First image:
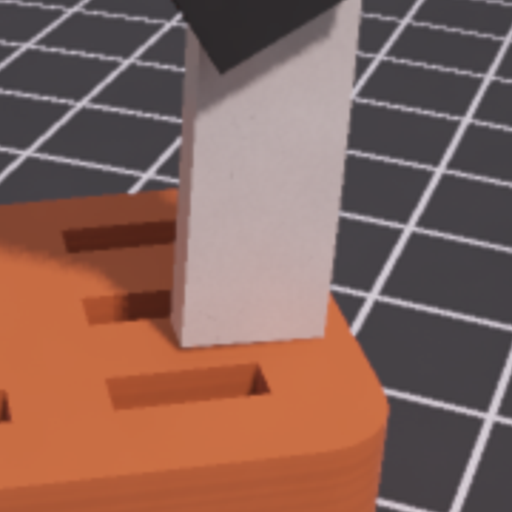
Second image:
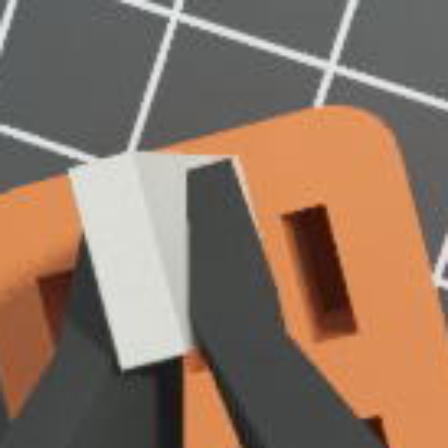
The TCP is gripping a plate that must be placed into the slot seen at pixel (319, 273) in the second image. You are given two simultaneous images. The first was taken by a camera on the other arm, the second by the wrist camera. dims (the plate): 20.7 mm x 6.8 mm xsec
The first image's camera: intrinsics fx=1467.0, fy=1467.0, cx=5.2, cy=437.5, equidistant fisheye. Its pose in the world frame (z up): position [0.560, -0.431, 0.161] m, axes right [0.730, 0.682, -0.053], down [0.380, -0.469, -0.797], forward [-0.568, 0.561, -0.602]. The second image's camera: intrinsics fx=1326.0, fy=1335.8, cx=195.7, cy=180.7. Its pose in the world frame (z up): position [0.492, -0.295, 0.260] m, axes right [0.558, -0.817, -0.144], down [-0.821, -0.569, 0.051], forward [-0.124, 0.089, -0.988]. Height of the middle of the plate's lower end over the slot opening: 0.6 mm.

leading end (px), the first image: x=247, y=330
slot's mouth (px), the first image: x=187, y=385
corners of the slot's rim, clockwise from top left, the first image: x=104, y=378, x=258, y=362, x=271, y=393, x=113, y=410
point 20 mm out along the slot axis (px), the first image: x=190, y=256
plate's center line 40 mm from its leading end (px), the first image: x=269, y=66
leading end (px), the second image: x=235, y=225
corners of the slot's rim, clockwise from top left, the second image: x=279, y=214, x=325, y=203, x=359, y=333, x=313, y=344
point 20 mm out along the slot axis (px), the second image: x=312, y=290
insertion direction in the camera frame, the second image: [0.14, -0.05, 0.99]
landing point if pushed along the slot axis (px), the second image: x=236, y=224
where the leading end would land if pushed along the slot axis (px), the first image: x=246, y=333

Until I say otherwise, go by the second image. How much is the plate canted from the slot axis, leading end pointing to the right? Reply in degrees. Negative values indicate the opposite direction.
1

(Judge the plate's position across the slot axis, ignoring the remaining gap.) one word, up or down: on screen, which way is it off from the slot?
up

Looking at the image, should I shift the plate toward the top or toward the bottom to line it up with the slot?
Shift it toward the bottom of the image.

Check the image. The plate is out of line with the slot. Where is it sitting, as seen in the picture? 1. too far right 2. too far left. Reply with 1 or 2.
2

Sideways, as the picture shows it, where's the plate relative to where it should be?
Too far left

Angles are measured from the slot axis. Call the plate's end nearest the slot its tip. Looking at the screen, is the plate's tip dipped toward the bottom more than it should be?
Yes

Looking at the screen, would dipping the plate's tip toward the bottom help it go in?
No

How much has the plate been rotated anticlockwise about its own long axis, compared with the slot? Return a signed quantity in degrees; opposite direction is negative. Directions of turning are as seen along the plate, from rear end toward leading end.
1

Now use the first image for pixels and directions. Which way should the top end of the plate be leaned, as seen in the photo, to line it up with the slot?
Left

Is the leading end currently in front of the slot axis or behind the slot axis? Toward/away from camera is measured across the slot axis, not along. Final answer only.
behind

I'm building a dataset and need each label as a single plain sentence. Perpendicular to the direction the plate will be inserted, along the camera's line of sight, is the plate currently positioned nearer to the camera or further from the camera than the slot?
It is positioned further from the camera.

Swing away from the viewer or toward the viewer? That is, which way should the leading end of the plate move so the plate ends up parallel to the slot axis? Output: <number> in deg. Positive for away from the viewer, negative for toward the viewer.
1
